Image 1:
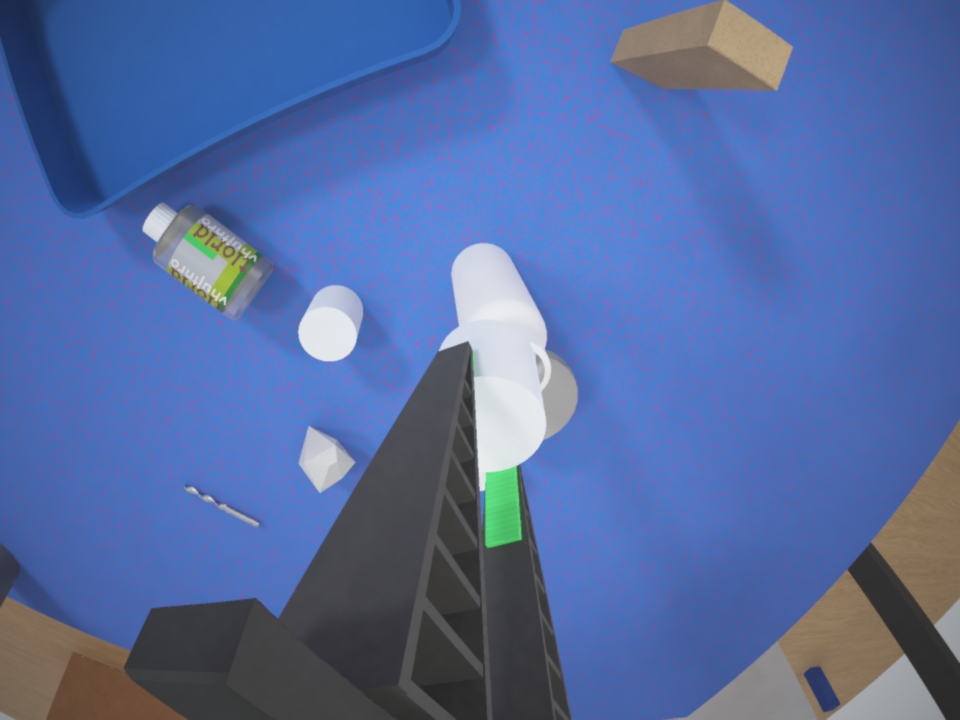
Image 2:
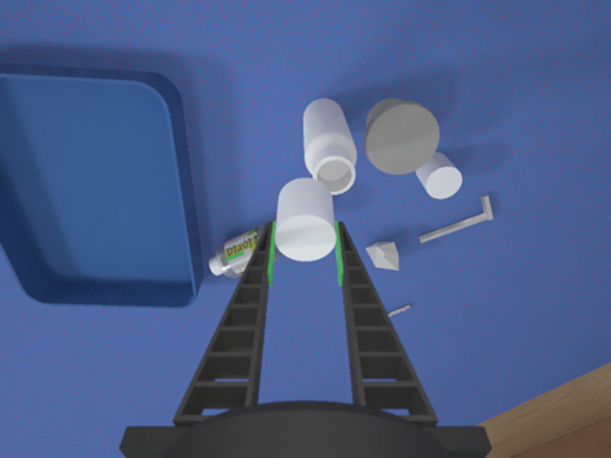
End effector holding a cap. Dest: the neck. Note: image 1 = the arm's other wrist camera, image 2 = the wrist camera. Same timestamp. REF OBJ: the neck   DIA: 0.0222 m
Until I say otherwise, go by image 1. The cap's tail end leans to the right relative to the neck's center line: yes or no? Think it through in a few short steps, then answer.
Leading end at (486, 363)
20 mm back along its center line: (486, 404)
If it were straight, that would be at (495, 402)
The difference has a component of 9.0 px to the left
At about 4.2 px/mm, that's 9.0 / 4.2 = 2.1 mm
Its tail end leans asin(2.1 / 20) = 6° that way, so its leading end points to the right
Answer: no
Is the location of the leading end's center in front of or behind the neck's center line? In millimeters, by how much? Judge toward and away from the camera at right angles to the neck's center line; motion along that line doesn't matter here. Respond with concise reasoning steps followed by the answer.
Image 1: leading end at (486, 363), neck at (516, 373)
Image 2: leading end at (305, 200), neck at (334, 176)
Let g be the gap along the axis, d the offset away from image 1's camera, and s the offset to the right in image 1
s ≈ -7.5 mm
In image 1 it looks -5.2 mm out along the axis: 0.51 g + 0.86 d + 0.04 s = -5.2
In image 2 it looks -16.2 mm across the axis (right is positive): 0.95 d + 0.31 s = -16.2
Solving: g = 15.0 mm, d = -14.6 mm
Answer: in front, 14.6 mm
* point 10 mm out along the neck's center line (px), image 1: (521, 390)
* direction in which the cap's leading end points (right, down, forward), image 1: [0.01, -0.48, 0.88]
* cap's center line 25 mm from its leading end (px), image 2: (305, 233)
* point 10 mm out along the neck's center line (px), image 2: (336, 184)
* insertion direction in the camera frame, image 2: [-0.02, -0.55, 0.84]
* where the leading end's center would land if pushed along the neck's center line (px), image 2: (305, 186)
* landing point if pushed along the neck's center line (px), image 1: (480, 339)
